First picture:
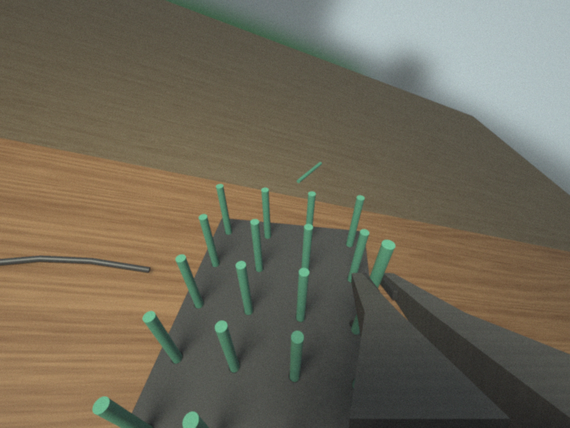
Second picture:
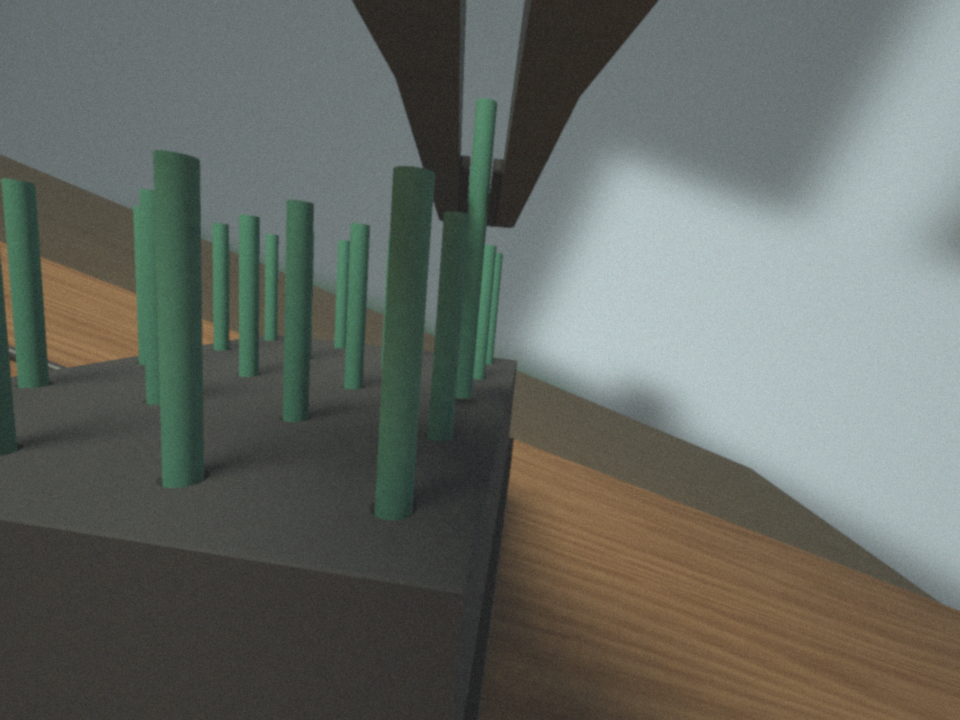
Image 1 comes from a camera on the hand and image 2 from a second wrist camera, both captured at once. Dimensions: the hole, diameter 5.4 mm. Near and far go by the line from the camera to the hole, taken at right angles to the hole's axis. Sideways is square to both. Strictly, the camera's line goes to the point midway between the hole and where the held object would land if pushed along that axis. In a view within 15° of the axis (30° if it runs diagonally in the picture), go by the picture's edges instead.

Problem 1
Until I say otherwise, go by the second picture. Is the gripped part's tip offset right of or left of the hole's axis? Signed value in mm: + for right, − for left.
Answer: -0.4
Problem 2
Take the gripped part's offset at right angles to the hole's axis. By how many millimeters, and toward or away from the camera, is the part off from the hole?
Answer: 4.6 mm toward the camera.
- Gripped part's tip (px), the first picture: (355, 330)
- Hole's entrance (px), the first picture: (354, 323)
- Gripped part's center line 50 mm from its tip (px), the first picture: (375, 278)
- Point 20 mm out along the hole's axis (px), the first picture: (360, 306)
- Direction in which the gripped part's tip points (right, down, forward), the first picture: [0.00, 0.75, 0.67]
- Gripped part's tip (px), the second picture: (462, 395)
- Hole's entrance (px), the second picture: (463, 399)
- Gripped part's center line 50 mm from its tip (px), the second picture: (478, 200)
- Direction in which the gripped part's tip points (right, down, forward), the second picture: [-0.09, 0.98, 0.16]
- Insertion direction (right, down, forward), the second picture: [-0.09, 0.98, 0.16]
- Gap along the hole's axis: 2.1 mm
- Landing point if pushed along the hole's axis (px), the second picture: (461, 403)
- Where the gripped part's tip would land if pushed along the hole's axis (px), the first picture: (355, 331)
